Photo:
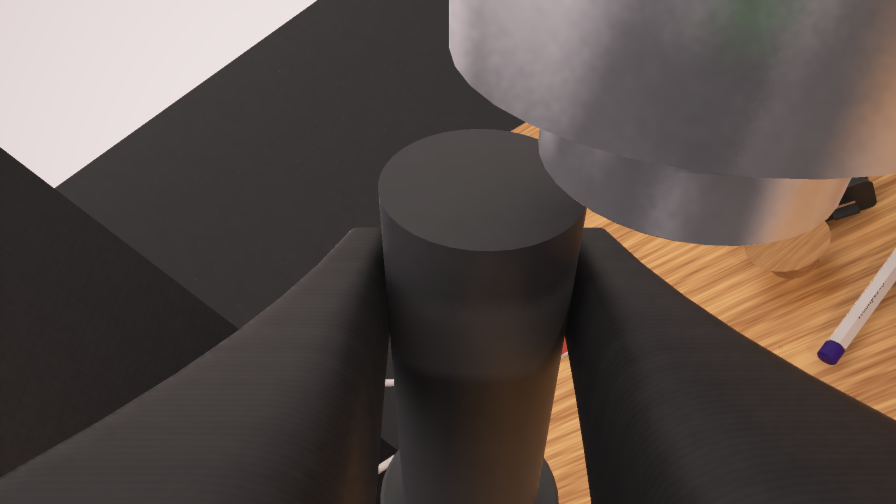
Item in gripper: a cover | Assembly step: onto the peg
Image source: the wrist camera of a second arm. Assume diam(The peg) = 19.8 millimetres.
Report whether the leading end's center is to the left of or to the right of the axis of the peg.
right
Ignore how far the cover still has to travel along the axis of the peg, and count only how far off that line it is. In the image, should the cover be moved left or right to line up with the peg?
Left
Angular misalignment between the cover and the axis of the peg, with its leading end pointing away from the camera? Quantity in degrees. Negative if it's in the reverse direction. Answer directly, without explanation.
0.0
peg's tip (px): (483, 182)
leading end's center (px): (683, 155)
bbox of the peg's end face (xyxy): [378, 129, 588, 250]
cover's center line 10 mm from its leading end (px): (714, 40)
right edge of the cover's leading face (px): (837, 173)
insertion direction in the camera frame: [0.00, 0.76, 0.65]
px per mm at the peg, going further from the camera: 6.2
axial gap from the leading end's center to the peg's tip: 6 mm
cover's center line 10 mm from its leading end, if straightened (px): (714, 40)
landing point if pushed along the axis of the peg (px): (668, 209)
